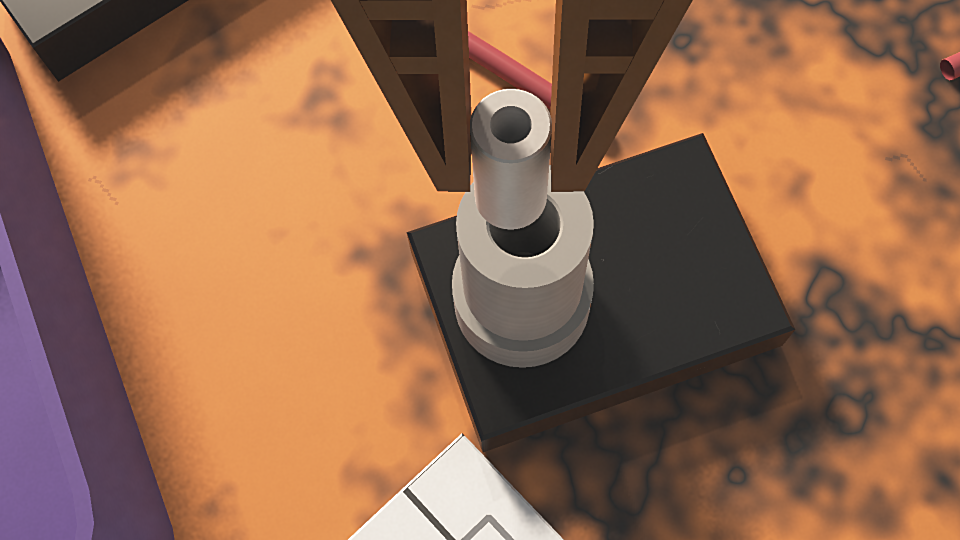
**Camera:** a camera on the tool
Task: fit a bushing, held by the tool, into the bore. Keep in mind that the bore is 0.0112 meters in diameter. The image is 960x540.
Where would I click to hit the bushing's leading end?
(510, 195)

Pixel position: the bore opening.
(524, 222)

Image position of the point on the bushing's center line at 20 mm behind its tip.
(510, 134)

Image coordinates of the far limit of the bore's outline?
(525, 190)

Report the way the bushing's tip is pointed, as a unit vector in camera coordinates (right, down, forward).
[0.02, 0.34, 0.94]

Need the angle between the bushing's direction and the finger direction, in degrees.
11°

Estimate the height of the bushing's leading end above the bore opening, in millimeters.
12.2 mm

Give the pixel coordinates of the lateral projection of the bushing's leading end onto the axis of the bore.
(525, 191)

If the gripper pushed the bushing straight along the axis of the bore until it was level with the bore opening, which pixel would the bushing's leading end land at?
(510, 227)

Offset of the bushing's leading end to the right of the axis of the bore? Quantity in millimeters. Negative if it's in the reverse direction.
-2.2

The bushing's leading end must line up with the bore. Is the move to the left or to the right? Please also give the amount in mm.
Right, 2.2 mm

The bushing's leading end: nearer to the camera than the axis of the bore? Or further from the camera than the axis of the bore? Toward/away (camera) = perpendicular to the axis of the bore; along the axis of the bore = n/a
Nearer

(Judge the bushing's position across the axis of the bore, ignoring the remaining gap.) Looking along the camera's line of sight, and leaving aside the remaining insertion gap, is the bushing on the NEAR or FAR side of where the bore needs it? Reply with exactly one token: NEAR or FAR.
NEAR
